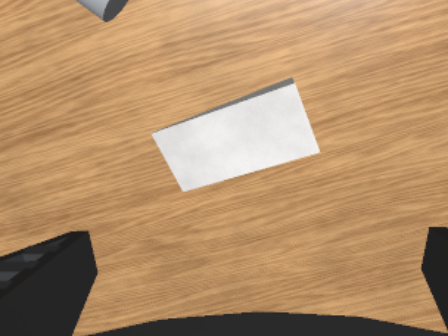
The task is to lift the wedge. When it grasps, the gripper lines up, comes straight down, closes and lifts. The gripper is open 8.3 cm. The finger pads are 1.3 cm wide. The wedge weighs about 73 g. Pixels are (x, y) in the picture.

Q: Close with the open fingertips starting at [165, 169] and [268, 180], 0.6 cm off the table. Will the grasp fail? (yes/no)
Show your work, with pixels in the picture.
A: Way in: clear.
The fingers overlap it by 0.6 cm from their tips.
They meet a corner or a slope.
That's too steep for friction to hold.
Answer: yes
